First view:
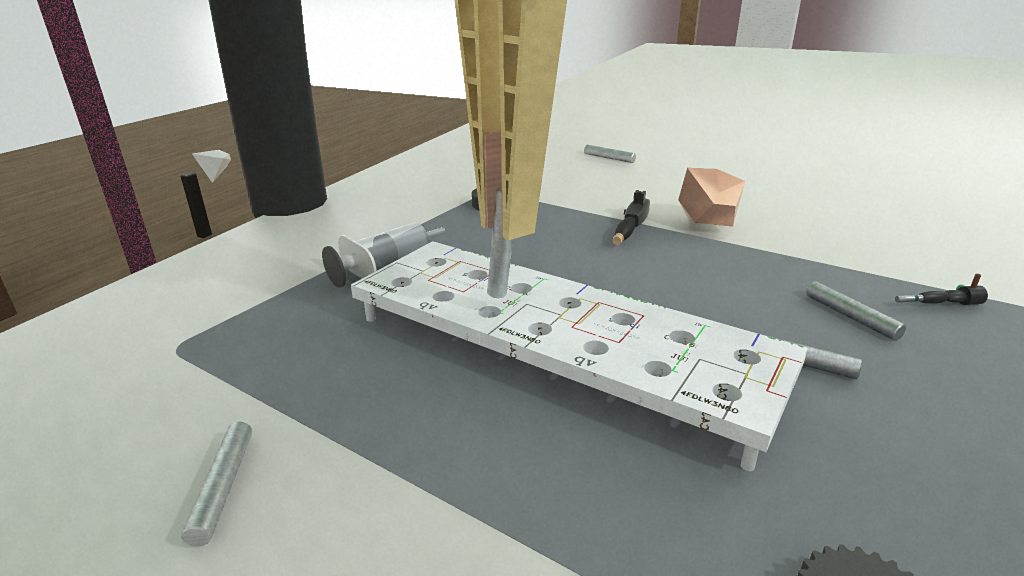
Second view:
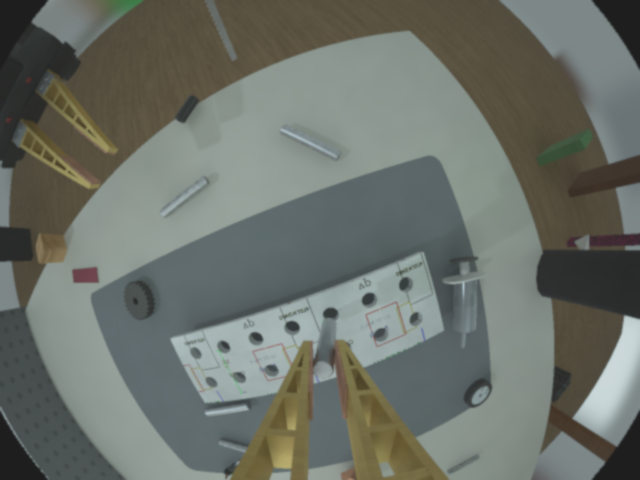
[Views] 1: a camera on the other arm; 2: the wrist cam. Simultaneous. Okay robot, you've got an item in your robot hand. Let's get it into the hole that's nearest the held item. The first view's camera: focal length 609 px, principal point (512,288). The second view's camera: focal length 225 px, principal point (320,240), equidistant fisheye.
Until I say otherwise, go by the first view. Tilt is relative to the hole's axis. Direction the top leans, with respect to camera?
Toward the camera.

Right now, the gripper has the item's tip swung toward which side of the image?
Left

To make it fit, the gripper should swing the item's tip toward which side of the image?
Right

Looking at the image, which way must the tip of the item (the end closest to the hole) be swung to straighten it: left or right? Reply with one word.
right

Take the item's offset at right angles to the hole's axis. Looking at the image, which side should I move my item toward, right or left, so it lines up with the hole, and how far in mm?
Left, 3.6 mm

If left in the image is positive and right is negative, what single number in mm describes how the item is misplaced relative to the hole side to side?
-3.6 mm
